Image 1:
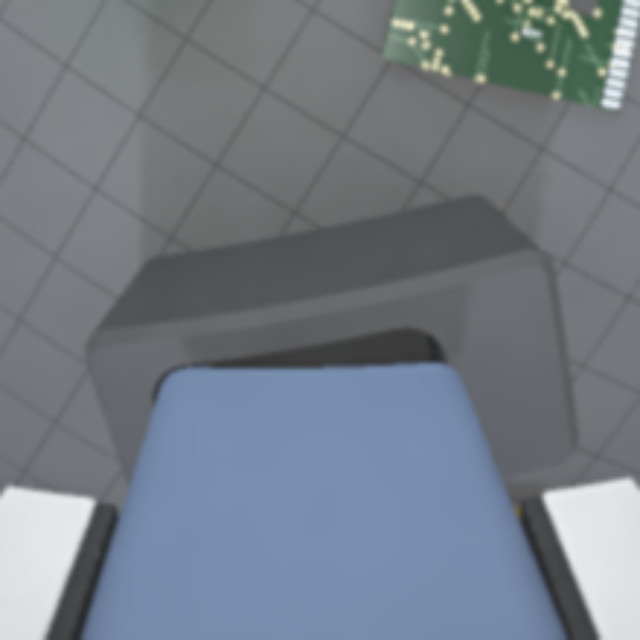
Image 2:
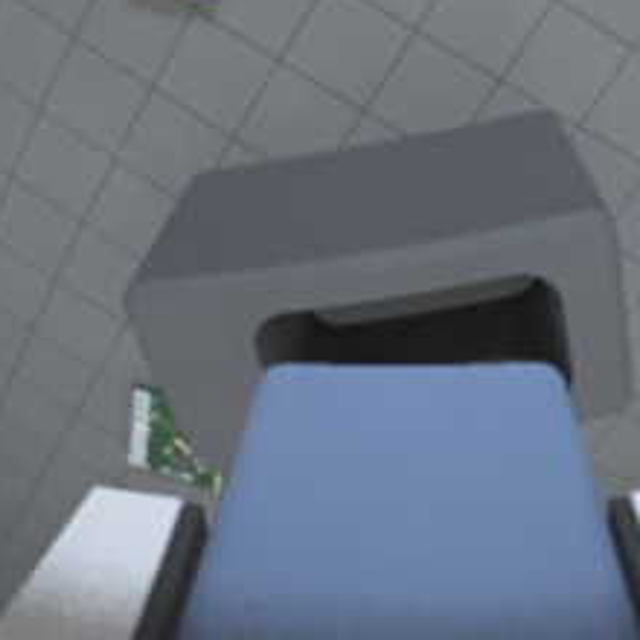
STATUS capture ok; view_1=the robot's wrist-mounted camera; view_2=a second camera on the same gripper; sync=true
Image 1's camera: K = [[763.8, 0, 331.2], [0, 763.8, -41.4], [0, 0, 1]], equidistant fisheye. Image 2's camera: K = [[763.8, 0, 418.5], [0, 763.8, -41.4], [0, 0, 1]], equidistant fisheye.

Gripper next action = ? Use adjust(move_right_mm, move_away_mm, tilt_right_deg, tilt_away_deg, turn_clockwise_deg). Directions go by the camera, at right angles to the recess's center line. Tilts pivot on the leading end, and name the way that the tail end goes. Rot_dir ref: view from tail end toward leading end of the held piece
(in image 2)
adjust(0.8, -3.6, 1, 5, -11)
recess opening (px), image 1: (308, 426)
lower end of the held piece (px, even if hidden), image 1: (313, 436)
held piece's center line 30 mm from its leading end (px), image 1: (319, 595)
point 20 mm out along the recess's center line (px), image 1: (307, 502)
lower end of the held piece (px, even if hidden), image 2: (411, 431)
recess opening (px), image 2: (416, 368)
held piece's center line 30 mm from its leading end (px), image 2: (409, 602)
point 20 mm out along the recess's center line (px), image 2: (419, 470)
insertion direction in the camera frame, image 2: [-0.02, -0.15, 0.99]
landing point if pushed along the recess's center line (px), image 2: (410, 387)
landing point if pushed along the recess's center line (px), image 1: (313, 405)
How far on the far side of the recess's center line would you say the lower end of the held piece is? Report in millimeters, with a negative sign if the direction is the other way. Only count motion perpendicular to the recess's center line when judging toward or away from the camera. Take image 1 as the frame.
-4
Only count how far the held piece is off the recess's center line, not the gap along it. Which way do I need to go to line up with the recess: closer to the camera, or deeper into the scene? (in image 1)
Deeper into the scene.
